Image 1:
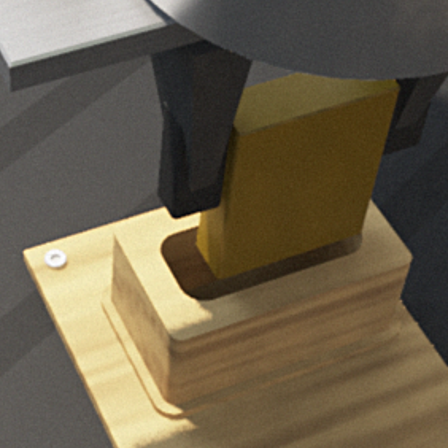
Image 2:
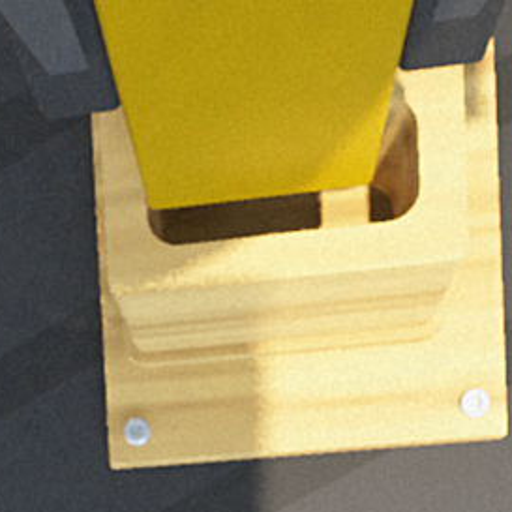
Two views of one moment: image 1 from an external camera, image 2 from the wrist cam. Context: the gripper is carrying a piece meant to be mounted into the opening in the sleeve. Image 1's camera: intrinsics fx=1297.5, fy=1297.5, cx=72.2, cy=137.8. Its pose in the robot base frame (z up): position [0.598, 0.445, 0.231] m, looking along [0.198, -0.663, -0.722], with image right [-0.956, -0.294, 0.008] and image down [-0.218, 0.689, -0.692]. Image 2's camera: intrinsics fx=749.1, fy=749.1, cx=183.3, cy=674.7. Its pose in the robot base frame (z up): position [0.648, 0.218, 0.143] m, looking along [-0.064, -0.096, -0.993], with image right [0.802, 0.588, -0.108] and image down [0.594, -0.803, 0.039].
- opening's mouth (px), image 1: (261, 243)
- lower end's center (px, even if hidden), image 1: (279, 238)
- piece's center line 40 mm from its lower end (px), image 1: (306, 95)
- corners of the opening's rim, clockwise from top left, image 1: (151, 239), (327, 184), (372, 247), (190, 307)
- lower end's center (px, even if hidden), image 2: (256, 162)
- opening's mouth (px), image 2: (279, 172)
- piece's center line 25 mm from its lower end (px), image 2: (254, 21)
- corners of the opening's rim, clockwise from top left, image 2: (141, 126), (417, 91), (422, 218), (148, 249)
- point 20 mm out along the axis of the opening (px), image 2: (282, 68)
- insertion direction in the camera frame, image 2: [0.11, -0.04, 0.99]
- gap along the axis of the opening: 1.2 mm
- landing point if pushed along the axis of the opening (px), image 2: (256, 168)
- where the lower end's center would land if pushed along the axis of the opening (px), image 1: (278, 242)
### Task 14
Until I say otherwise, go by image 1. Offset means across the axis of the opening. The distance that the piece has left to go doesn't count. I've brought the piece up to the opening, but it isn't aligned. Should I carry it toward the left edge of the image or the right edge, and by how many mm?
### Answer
The left edge, 3.2 mm
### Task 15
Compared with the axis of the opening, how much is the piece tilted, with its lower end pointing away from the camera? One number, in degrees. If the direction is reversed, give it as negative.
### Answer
0
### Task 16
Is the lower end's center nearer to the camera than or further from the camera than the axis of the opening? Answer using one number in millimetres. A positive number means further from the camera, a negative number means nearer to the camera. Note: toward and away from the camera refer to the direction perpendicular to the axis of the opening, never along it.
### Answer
1.2
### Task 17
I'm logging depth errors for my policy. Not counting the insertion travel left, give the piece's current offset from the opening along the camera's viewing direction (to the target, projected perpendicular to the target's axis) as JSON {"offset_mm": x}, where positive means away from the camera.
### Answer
{"offset_mm": 1.2}
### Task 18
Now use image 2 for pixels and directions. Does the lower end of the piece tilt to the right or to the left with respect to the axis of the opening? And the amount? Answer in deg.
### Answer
0°
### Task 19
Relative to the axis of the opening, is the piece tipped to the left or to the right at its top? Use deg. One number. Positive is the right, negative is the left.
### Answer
0
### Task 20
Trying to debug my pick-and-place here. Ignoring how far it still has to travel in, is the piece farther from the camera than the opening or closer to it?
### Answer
Farther
